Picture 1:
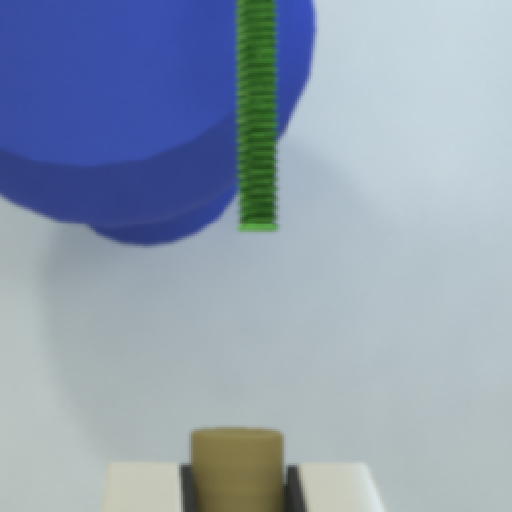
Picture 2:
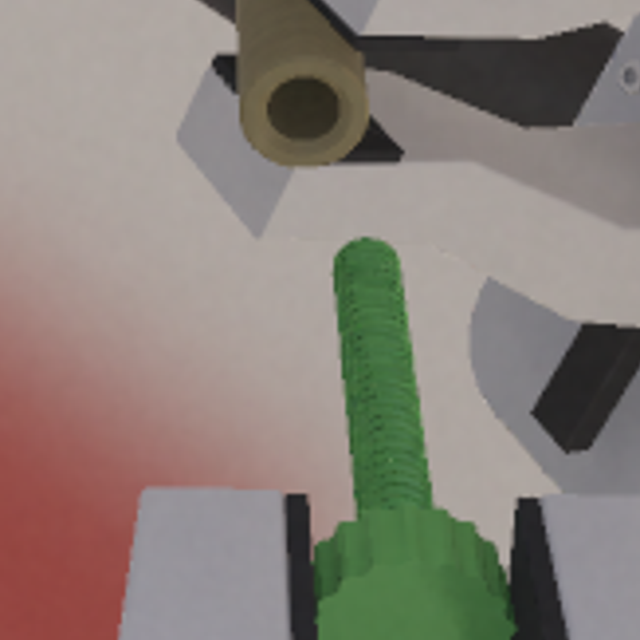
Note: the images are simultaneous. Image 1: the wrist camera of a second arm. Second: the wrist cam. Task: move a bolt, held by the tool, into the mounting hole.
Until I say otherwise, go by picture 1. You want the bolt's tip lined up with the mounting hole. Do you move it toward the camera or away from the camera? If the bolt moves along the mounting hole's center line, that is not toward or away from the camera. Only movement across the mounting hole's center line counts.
Away
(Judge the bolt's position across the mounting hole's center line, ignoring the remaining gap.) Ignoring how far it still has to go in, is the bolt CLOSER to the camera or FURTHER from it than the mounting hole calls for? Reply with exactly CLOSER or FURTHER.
CLOSER
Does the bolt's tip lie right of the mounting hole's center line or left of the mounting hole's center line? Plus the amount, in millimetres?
Right, 3.2 mm
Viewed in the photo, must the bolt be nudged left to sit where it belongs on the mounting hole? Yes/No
Yes
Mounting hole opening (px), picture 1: [236, 431]
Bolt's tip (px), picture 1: [258, 231]
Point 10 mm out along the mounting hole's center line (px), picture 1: [236, 359]
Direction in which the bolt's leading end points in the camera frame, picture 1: [0.00, 0.99, -0.11]
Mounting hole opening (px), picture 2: [304, 114]
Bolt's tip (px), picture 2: [365, 264]
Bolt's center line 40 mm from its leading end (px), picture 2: [404, 589]
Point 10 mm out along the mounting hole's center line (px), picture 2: [308, 168]
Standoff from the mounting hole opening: 27.9 mm
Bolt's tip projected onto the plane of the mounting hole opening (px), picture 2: [346, 102]
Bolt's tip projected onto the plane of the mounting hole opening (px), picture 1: [259, 433]
